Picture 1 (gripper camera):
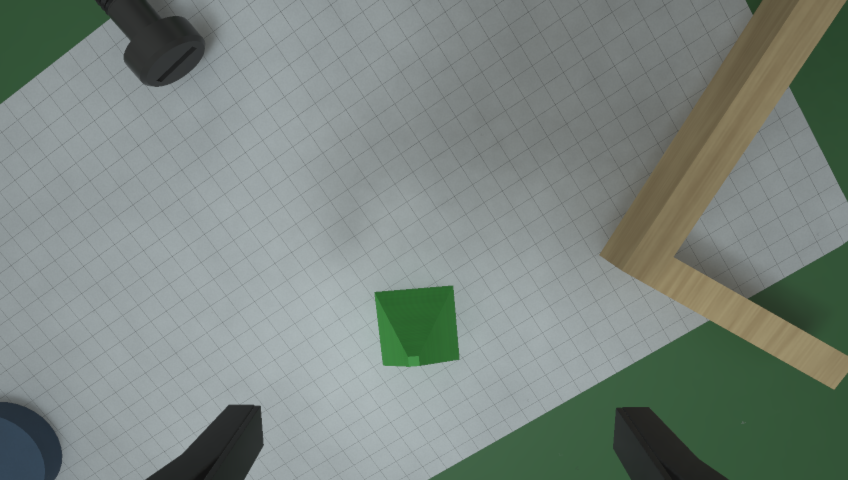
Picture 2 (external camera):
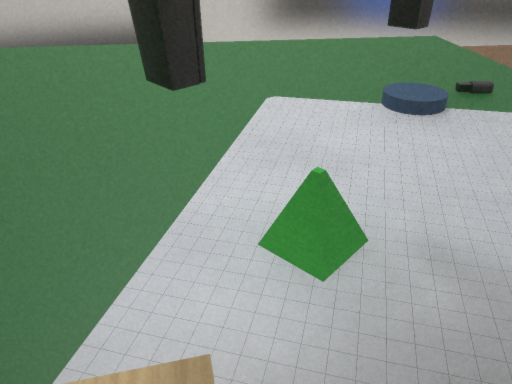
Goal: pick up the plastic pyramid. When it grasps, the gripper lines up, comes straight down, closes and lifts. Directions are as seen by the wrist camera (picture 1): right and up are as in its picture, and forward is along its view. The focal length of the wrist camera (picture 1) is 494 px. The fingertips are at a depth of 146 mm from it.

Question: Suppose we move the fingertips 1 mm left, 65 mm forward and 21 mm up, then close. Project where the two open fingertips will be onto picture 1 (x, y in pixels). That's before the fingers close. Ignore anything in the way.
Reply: (310, 319) and (552, 319)

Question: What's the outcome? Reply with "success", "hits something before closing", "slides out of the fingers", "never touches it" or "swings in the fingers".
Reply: success
